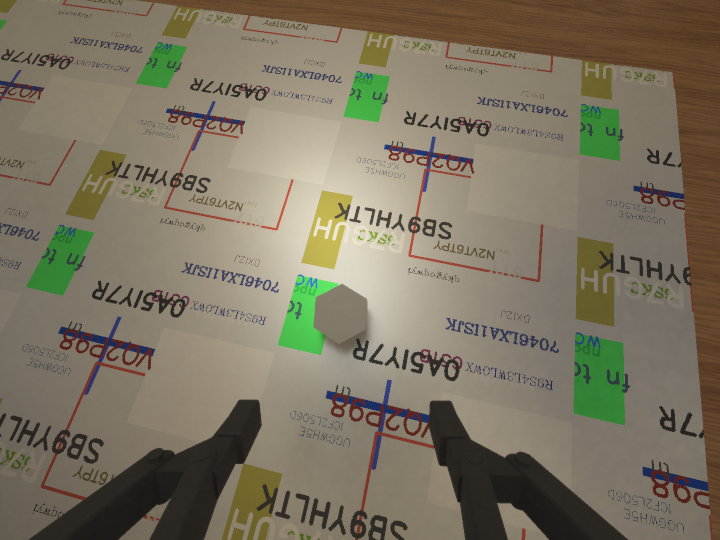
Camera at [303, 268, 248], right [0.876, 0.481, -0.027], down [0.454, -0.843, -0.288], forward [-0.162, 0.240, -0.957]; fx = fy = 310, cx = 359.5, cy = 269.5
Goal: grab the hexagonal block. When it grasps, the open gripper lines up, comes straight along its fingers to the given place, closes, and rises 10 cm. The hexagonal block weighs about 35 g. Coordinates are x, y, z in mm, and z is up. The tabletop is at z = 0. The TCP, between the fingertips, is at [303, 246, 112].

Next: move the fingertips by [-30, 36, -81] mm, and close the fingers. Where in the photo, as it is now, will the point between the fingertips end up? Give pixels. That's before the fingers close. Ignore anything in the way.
[340, 324]

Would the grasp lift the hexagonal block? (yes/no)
yes

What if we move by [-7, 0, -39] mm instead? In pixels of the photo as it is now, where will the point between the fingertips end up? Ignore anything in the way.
[339, 394]

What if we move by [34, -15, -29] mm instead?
[396, 473]
